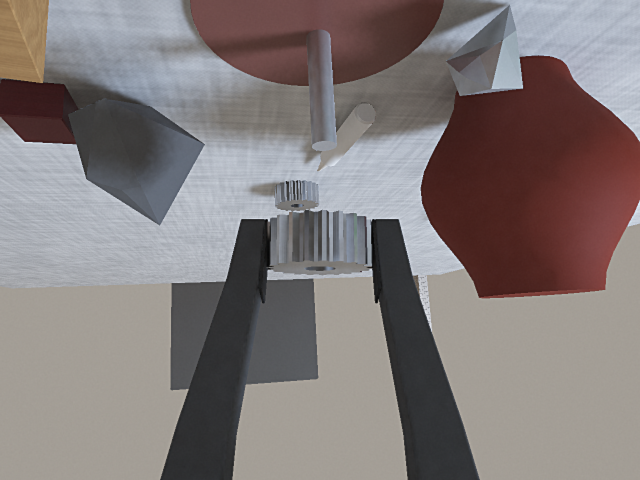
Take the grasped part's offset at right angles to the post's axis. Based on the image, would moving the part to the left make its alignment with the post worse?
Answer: Yes
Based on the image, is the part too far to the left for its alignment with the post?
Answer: Yes
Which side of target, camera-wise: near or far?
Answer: Near.
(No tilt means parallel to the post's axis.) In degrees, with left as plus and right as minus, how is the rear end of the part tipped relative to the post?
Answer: +3°
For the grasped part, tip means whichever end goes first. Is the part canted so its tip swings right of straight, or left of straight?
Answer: Right
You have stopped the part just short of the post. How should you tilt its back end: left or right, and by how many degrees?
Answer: Right, 3°
